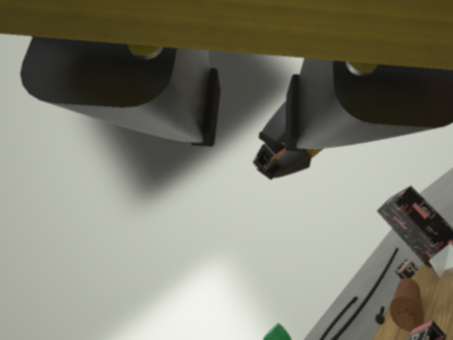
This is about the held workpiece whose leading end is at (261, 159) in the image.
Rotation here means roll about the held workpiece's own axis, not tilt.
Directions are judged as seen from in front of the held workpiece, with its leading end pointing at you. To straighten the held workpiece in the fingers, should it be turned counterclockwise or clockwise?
Counterclockwise
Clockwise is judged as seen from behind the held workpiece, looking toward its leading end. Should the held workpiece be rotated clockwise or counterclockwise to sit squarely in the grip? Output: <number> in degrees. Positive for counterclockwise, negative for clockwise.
-20.7
